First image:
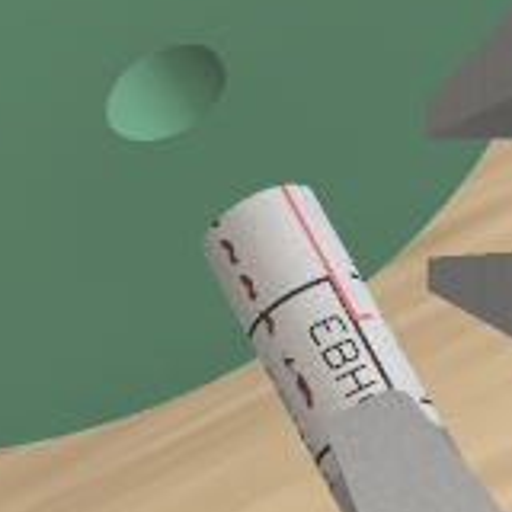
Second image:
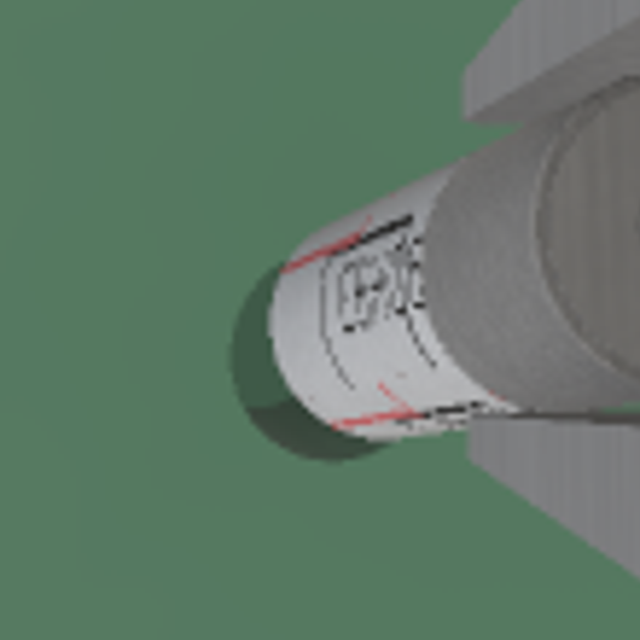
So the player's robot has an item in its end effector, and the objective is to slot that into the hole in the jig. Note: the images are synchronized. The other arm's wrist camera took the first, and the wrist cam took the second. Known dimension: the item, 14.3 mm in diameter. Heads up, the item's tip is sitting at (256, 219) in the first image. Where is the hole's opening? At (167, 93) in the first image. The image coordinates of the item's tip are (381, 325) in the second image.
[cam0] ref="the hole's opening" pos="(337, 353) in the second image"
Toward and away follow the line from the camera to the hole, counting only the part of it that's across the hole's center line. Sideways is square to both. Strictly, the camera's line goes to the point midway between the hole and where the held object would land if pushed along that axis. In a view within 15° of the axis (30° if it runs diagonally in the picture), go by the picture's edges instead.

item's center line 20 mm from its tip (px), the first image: (335, 364)
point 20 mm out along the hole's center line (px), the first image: (237, 213)
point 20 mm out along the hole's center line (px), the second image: (417, 389)
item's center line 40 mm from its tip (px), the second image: (607, 254)
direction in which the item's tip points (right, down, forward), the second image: [-0.28, 0.07, 0.96]
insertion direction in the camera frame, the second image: [-0.28, -0.11, 0.95]
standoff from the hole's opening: 19.2 mm
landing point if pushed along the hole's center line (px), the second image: (307, 297)
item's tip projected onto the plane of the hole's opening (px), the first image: (190, 106)
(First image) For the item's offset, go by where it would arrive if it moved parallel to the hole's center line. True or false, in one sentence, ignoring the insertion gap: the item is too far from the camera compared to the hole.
True, it is too far from the camera.
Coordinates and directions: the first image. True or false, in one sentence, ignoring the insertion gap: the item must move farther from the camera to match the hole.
False, it must not move farther from the camera.
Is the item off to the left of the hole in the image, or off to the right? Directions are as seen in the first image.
It's off to the right.
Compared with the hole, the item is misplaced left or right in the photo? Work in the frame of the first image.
Right
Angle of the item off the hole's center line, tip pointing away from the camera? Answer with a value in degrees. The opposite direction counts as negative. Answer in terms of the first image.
-10
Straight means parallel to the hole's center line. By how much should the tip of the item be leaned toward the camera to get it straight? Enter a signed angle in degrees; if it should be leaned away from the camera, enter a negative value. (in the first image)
-10°
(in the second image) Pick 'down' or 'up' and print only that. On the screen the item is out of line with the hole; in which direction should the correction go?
down
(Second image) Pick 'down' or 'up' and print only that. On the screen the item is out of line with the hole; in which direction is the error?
up
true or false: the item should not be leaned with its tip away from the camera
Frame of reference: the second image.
true
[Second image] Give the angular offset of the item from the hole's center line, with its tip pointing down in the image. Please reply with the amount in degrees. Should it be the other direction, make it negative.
10
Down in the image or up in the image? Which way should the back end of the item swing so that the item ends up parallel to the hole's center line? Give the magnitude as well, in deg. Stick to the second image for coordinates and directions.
down, 10°
